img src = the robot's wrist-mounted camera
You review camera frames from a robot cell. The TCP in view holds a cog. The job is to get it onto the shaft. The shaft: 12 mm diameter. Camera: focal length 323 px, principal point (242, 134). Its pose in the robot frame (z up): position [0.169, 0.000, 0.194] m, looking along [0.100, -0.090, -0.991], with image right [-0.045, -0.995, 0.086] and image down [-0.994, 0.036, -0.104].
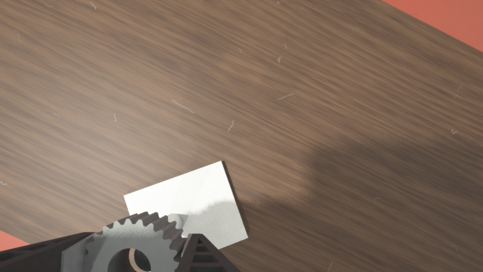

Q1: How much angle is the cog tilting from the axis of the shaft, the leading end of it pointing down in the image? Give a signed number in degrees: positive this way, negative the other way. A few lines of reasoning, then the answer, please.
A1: Leading end at (147, 255)
10 mm back along its center line: (138, 263)
If it were straight, that would be at (141, 263)
The difference has a component of 0.1 px up in the image
At about 3.1 px/mm, that's 0.1 / 3.1 = 0.0 mm
Its rear end leans asin(0.0 / 10) = 0° that way
Answer: 0
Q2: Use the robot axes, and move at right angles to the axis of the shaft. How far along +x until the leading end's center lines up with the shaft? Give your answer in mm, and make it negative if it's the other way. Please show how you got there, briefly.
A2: Move right ≈ 0.7 mm, along [-0.04, -1.00, 0.00]
Move down in the image ≈ 0.3 mm, along [-1.00, 0.04, 0.00]
x: 0.7 × -0.04 + 0.3 × -1.0 = -0.3 mm
Answer: -0.3
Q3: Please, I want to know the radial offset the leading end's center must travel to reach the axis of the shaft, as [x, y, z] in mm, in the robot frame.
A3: [-0.4, -0.7, 0.0]
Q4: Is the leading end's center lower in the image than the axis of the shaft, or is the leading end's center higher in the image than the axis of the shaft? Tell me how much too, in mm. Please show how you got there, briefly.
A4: Leading end at (147, 255), shaft at (150, 254)
Gap along the axis ≈ 1.8 mm
Pushed straight on, it lands at (148, 254)
Its miss has a component of 1.0 px up in the image
Scale that way ≈ 2.79 px/mm
Offset = 1.0 / 2.79 = 0.4 mm
Answer: 0.4 mm higher
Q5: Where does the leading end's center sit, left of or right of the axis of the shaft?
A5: Left
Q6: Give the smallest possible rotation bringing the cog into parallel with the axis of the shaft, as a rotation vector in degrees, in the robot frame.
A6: [6, -1, 0]
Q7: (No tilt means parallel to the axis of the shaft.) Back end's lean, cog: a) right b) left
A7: b
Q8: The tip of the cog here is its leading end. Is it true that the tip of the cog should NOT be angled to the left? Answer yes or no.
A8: no
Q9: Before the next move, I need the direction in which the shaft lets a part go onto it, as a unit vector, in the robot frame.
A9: [0.00, 0.00, -1.00]
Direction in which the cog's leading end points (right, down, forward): [0.02, 0.11, 0.99]
